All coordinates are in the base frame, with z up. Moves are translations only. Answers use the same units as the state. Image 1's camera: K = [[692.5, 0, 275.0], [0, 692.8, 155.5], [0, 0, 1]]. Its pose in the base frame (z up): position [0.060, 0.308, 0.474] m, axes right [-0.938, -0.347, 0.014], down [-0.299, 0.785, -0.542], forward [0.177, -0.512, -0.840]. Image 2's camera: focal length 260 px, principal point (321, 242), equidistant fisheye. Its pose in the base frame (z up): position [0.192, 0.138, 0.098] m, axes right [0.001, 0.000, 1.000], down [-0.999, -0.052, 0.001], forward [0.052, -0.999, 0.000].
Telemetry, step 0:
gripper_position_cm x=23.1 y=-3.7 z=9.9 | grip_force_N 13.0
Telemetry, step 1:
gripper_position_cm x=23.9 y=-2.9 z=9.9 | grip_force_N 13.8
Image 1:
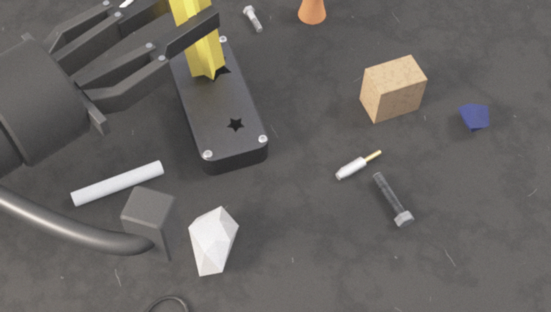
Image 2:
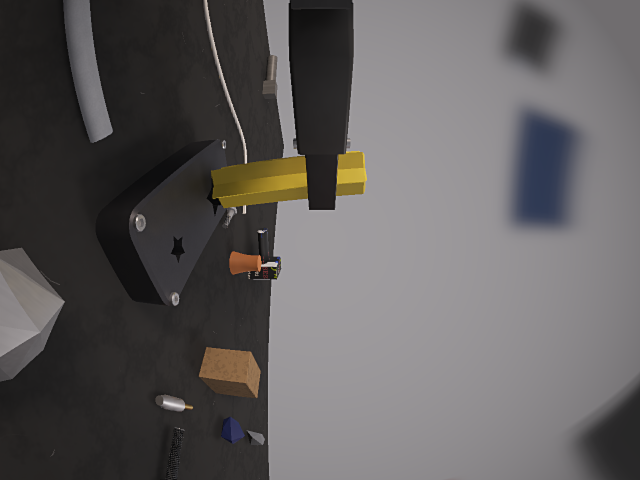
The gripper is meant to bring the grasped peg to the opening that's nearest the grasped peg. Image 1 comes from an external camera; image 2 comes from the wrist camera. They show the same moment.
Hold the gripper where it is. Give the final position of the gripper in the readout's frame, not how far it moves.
x=23.9 y=-2.9 z=9.9
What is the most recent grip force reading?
13.8 N
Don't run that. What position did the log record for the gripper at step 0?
x=23.1 y=-3.7 z=9.9
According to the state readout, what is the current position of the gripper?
x=23.9 y=-2.9 z=9.9
